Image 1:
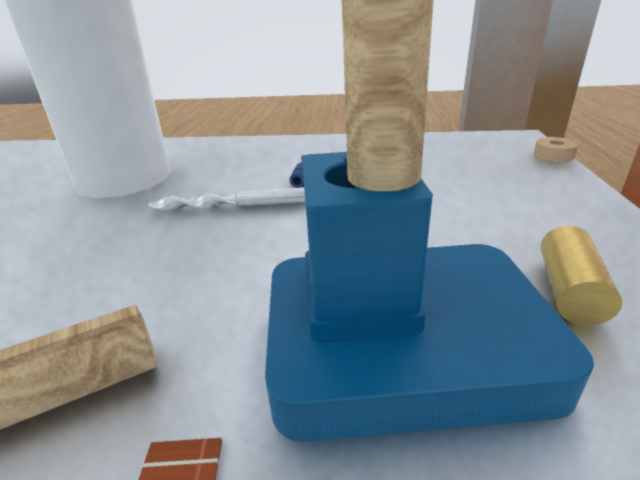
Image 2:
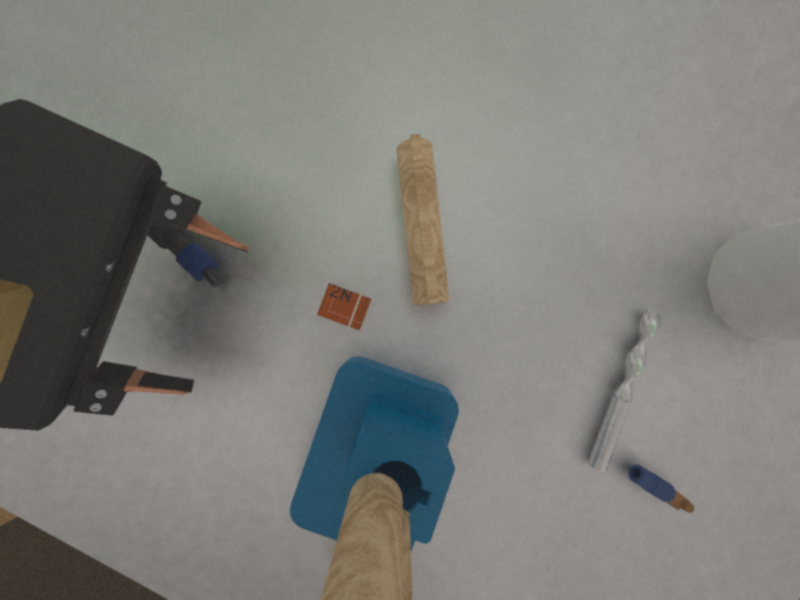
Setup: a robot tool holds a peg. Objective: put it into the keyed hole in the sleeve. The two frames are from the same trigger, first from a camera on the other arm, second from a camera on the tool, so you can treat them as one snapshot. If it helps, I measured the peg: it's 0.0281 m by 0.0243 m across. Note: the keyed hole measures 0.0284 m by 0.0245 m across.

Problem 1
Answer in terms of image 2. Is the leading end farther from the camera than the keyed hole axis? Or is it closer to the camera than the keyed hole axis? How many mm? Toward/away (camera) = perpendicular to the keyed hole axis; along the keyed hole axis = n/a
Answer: Farther, 5.4 mm
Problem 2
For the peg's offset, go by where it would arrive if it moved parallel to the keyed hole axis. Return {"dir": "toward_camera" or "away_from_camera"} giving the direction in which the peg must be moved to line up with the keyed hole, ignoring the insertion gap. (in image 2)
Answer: {"dir": "toward_camera"}
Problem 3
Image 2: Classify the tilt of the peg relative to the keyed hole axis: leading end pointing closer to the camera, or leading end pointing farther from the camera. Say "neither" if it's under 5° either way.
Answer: neither
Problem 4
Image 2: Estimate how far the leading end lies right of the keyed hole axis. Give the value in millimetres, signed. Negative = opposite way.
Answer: -8.4
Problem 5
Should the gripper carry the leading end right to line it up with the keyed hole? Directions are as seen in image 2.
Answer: Yes
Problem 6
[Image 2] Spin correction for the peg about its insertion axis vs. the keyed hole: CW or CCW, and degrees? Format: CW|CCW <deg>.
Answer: CCW 12.2
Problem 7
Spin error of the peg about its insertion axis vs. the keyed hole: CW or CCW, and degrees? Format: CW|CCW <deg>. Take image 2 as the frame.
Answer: CW 12.2
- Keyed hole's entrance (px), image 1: (359, 173)
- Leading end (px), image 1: (384, 177)
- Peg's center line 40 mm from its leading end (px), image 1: (386, 45)
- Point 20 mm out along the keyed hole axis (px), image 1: (359, 115)
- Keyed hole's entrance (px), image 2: (395, 488)
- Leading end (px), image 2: (375, 499)
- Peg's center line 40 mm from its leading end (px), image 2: (366, 571)
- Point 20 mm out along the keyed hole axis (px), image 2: (394, 517)
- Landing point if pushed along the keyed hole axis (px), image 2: (376, 498)
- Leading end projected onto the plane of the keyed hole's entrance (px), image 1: (383, 179)
